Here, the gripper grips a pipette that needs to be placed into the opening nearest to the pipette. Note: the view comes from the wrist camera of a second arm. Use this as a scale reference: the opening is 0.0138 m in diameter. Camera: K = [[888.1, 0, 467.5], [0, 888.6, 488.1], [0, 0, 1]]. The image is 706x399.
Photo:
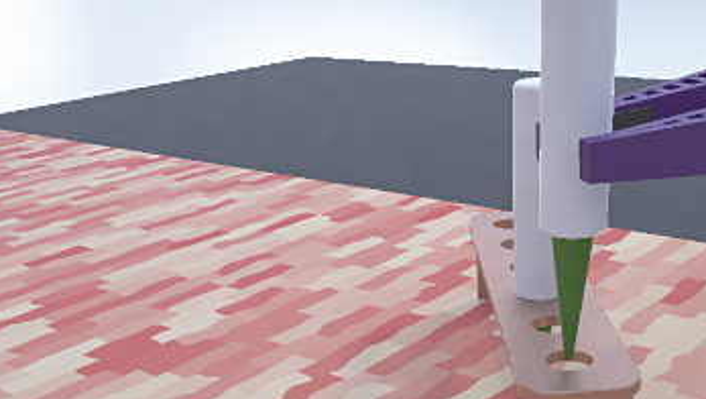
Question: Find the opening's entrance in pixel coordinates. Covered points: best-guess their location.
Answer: x=569, y=360
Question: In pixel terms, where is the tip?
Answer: x=568, y=360
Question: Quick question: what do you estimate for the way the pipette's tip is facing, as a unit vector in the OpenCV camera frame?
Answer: [0.03, 0.84, 0.54]
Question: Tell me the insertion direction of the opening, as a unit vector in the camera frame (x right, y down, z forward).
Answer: [0.03, 0.84, 0.54]
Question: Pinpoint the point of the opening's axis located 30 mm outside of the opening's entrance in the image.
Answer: x=572, y=257
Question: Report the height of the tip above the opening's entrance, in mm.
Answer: 0
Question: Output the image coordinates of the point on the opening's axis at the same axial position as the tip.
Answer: x=569, y=359
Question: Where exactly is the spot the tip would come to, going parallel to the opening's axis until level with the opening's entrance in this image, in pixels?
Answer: x=568, y=360
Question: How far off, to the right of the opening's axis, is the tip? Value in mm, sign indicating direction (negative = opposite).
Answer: 0
